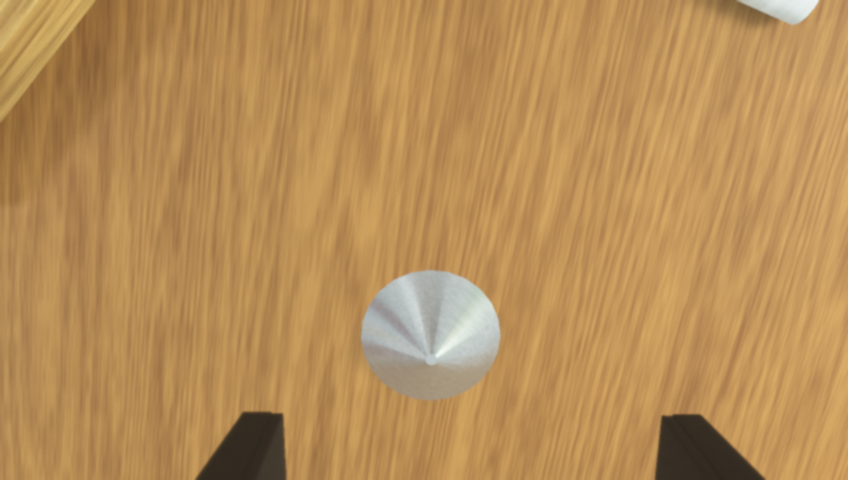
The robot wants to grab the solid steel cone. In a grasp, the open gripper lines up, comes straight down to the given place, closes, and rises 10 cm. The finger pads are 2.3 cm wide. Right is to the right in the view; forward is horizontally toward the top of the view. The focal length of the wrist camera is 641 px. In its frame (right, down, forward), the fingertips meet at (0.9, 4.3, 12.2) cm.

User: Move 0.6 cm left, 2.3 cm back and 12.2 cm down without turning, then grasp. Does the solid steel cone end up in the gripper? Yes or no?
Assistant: No

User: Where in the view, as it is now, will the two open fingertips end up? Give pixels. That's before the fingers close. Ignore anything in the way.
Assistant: (337, 335) and (520, 336)

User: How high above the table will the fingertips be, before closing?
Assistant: 1.4 cm

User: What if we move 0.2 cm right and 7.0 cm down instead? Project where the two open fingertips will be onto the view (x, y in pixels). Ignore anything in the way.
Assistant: (342, 329) and (579, 330)

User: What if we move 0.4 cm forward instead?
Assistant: (285, 446) and (656, 448)

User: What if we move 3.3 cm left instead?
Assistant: (114, 467) and (483, 469)

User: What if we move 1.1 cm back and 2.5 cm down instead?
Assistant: (311, 447) and (612, 449)
